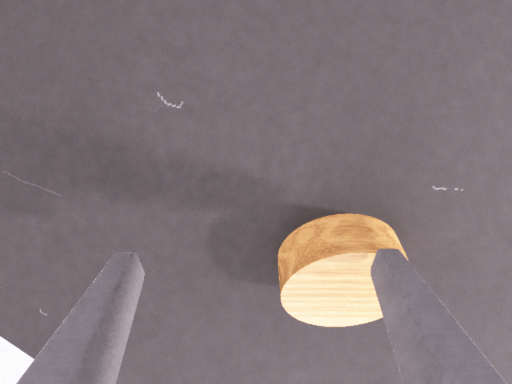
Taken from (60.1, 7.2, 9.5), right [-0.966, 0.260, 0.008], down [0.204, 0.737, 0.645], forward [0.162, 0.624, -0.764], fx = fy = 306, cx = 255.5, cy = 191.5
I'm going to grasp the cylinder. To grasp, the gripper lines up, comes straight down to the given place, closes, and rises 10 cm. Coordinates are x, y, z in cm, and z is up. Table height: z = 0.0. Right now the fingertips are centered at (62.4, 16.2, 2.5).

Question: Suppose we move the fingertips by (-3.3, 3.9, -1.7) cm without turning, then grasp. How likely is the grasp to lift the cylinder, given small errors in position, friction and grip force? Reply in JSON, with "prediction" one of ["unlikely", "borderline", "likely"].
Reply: {"prediction": "likely"}

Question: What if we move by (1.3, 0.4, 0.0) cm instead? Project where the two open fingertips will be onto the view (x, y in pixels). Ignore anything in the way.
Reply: (115, 274) and (339, 271)

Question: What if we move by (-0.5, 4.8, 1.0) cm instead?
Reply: (198, 345) and (394, 343)

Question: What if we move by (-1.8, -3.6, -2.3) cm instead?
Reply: (156, 136) and (406, 133)
